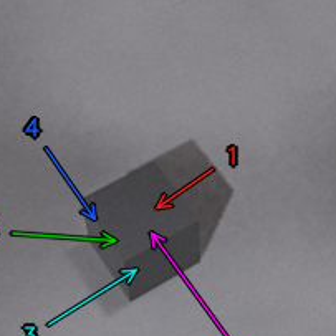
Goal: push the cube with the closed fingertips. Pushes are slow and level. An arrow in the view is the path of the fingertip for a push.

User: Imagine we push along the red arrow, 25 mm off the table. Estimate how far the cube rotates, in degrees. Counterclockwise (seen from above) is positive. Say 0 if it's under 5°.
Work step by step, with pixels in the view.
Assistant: The push goes from [212, 169] to [157, 207].
In the view, it goes mostly left.
The center of mass is at [142, 231]. Projected to the push's height, it's at [140, 217].
The push's line passes through the center of mass.
Pushing left, through the center of mass, slides it with almost no turn.
Answer: 0
